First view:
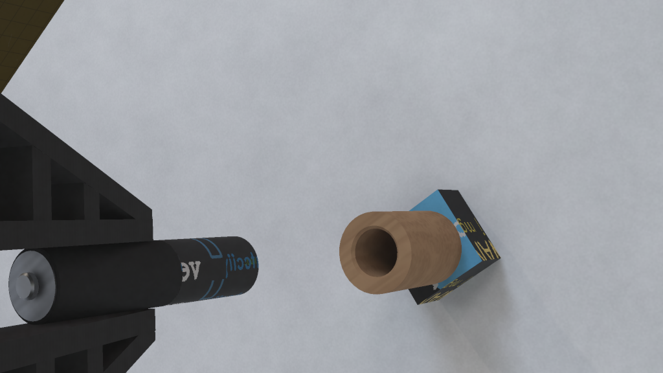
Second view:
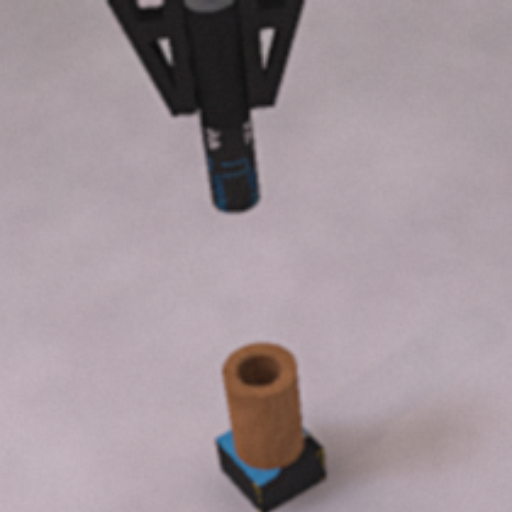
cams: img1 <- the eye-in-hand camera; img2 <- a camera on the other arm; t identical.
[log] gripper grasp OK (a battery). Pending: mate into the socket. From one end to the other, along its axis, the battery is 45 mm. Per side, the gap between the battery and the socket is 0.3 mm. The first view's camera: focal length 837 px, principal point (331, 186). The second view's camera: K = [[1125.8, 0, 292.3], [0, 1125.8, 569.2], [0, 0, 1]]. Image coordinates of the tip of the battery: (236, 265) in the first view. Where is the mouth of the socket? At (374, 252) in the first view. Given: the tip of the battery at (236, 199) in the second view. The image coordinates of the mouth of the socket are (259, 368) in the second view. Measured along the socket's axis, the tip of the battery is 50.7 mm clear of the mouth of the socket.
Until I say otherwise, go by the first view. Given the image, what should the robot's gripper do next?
It's lined up and straight, so guide it straight in.
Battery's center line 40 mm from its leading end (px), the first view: (55, 283)
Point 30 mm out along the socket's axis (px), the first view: (301, 260)
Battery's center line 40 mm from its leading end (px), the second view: (212, 18)
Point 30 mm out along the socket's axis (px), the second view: (247, 275)
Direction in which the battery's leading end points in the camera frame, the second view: [0.07, 0.58, 0.81]
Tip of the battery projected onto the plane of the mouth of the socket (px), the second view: (258, 368)
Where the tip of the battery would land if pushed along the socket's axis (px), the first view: (374, 251)
